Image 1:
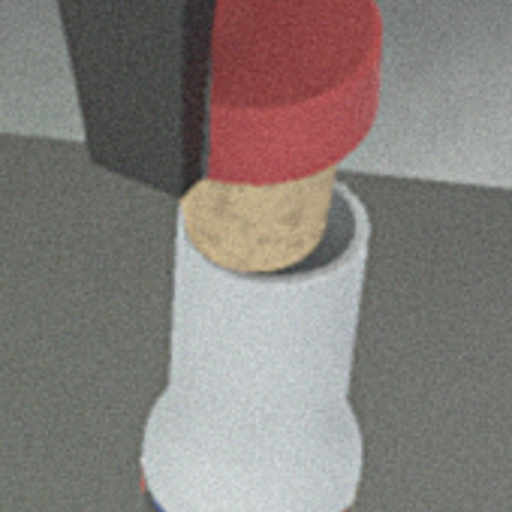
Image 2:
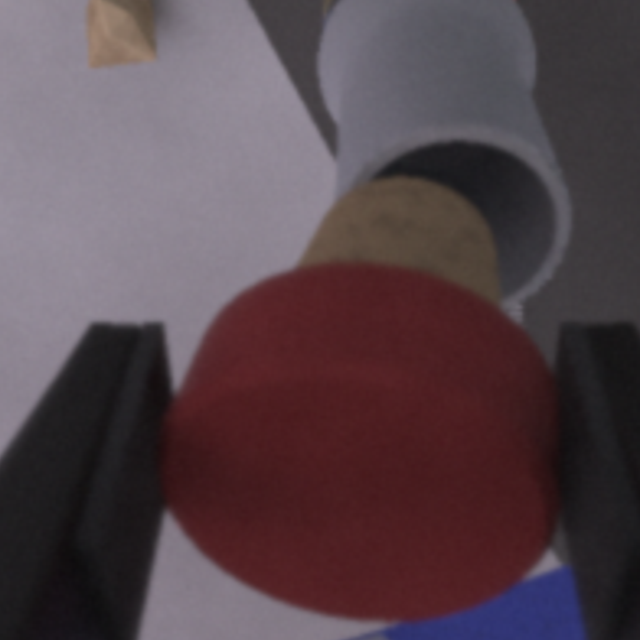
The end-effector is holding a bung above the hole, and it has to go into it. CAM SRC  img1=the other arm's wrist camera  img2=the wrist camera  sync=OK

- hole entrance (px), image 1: [273, 219]
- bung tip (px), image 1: [255, 217]
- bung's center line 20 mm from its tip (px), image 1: [254, 114]
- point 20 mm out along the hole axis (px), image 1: [284, 106]
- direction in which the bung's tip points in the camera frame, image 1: [-0.03, 0.68, 0.73]
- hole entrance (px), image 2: [453, 232]
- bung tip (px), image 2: [405, 255]
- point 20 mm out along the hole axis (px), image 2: [471, 348]
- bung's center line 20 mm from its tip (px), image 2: [379, 381]
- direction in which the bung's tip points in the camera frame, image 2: [0.16, -0.46, 0.87]
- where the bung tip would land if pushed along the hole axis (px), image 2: [403, 232]
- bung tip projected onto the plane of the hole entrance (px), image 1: [253, 241]
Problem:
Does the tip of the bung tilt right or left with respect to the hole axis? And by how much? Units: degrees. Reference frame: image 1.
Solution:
4 degrees right
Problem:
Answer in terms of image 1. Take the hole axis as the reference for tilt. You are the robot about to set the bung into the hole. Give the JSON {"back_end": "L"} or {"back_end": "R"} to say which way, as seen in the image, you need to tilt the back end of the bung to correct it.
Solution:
{"back_end": "R"}
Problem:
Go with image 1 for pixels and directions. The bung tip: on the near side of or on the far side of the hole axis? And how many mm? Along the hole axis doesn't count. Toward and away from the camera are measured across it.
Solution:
4.9 mm to the near side
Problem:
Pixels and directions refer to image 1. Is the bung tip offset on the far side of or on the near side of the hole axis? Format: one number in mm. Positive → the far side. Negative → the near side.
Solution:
-4.9
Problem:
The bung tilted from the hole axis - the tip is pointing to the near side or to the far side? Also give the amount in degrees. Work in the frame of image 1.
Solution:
8 degrees to the far side
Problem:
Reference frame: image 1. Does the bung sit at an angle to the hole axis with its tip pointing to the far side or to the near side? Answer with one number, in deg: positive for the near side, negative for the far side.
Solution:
-8
